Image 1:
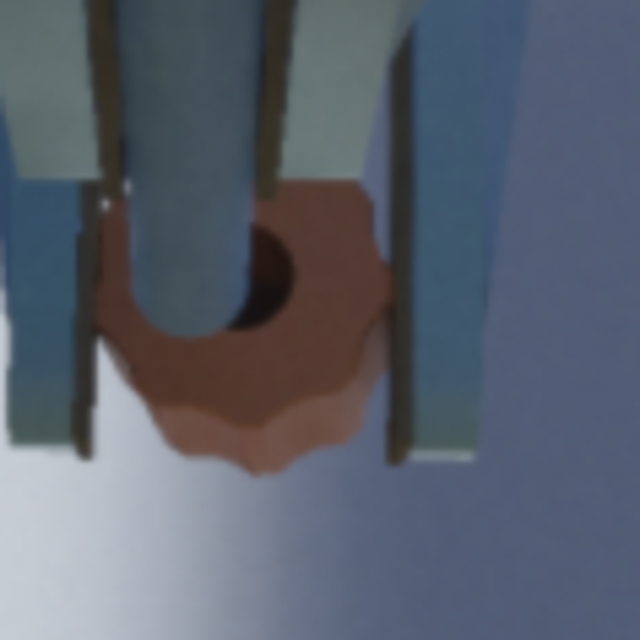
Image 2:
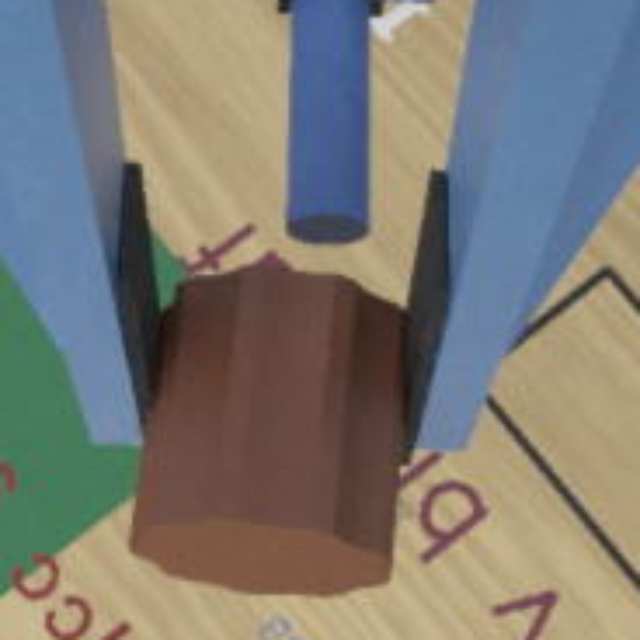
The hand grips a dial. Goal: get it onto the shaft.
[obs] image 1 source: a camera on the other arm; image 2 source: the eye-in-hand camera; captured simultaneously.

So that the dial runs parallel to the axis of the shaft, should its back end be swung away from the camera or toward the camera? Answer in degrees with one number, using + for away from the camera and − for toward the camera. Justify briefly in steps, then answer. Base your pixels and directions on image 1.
Leading end at (239, 276)
10 mm back along its center line: (248, 310)
If it were straight, that would be at (236, 323)
The difference has a component of 12.9 px away from the camera
At about 14.77 px/mm, that's 12.9 / 14.77 = 0.9 mm
Its back end leans asin(0.9 / 10) = 5° that way, so its leading end points toward the camera
Answer: -5
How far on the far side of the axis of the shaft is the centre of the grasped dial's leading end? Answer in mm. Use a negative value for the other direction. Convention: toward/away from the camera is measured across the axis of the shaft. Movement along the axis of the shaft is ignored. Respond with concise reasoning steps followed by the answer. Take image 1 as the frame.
Image 1: leading end at (239, 276), shaft at (189, 283)
Image 2: leading end at (287, 318), shaft at (327, 230)
Let g be the gap along the axis, d the offset away from image 1's camera, and s the offset to the right in image 1
s ≈ 2.9 mm
In image 1 it looks -0.4 mm out along the axis: 0.31 g - 0.95 d + 0.03 s = -0.4
In image 2 it looks 6.6 mm out along the axis: 0.93 g - 0.38 d - 0.01 s = 6.6
Solving: g = 8.5 mm, d = 3.3 mm
Answer: 3.3
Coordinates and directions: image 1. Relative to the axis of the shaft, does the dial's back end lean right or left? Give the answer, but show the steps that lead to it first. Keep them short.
Leading end at (239, 276)
10 mm back along its center line: (248, 310)
If it were straight, that would be at (236, 323)
The difference has a component of 11.9 px right
At about 15.46 px/mm, that's 11.9 / 15.46 = 0.8 mm
Its back end leans asin(0.8 / 10) = 5° that way, so its leading end points left
Answer: right
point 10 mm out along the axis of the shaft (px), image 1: (189, 333)
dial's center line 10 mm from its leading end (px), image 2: (274, 444)
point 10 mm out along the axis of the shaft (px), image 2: (325, 352)
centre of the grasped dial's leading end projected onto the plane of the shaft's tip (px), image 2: (290, 213)
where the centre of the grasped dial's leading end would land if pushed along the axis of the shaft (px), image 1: (241, 230)
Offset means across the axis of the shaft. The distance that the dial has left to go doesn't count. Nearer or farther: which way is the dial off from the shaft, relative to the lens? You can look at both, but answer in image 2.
Nearer
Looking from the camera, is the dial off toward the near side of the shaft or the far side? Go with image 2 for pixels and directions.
Near side
